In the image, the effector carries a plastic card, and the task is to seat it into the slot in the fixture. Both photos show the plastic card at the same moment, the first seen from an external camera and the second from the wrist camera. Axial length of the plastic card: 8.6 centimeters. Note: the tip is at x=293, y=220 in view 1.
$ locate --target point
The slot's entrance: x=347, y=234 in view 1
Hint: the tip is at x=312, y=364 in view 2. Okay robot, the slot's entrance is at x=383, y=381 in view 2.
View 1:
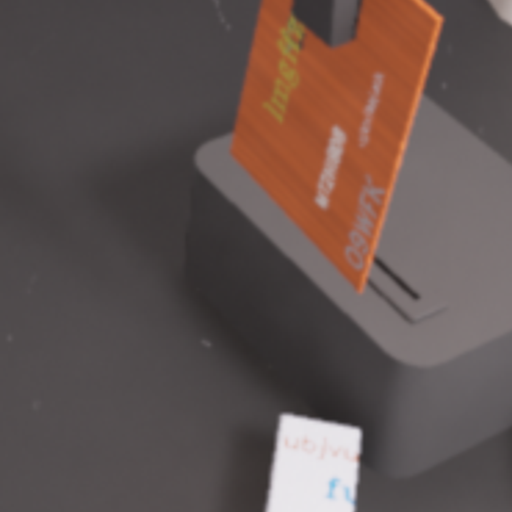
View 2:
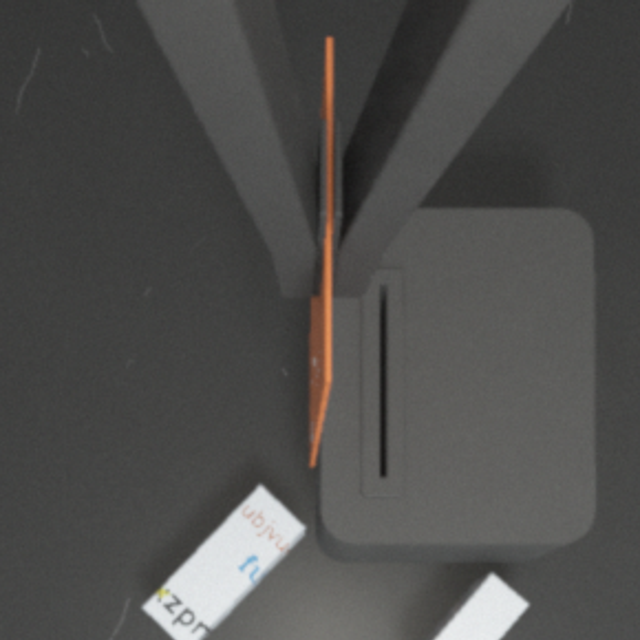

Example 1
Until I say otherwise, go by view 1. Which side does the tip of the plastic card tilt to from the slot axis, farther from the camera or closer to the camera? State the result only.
farther

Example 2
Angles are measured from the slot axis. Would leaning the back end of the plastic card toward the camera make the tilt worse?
Yes

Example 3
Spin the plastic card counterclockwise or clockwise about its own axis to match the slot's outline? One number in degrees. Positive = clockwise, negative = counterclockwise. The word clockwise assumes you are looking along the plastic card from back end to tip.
0

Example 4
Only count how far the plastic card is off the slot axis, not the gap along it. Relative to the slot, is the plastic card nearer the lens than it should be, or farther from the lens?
Nearer
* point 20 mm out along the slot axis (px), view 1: x=358, y=175
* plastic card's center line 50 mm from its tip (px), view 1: x=330, y=70
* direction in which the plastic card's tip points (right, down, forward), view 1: [-0.10, 0.79, 0.60]
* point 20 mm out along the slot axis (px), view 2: x=392, y=353
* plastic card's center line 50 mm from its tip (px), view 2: x=319, y=294
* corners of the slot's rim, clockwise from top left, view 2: x=379, y=285, x=387, y=285, x=387, y=477, x=379, y=477
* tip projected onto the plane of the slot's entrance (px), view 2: x=310, y=382
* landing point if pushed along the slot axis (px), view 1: x=286, y=261
